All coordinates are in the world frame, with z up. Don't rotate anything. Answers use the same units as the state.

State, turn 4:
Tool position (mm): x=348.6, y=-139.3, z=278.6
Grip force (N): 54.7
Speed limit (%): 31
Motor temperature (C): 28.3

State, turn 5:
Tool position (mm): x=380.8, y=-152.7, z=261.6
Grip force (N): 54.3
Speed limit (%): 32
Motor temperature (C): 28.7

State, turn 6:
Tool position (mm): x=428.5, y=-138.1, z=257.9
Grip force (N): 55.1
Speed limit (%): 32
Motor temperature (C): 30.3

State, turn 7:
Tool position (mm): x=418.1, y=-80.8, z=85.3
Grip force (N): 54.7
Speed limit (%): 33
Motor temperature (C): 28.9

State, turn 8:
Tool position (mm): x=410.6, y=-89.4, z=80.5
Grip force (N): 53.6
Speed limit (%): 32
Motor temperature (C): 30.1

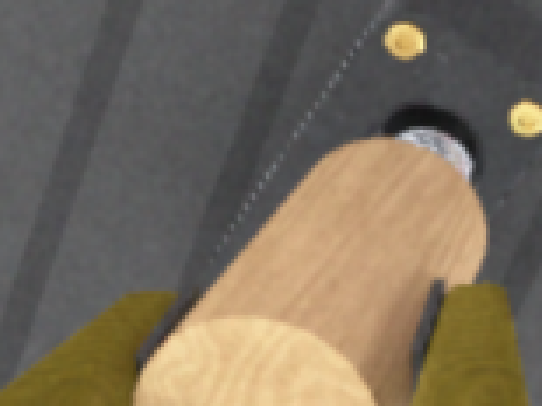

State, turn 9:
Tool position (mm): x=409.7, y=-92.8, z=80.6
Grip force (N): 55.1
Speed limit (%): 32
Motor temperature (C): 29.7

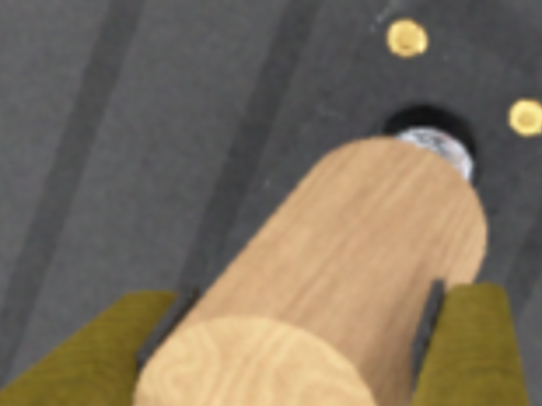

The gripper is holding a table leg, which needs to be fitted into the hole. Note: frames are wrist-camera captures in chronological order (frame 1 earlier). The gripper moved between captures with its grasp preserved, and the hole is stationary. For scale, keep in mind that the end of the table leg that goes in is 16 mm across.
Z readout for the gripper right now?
80.6 mm
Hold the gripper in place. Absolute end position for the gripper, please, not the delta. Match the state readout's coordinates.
x=409.7, y=-92.8, z=80.6
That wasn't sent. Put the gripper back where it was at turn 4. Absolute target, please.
x=348.6, y=-139.3, z=278.6
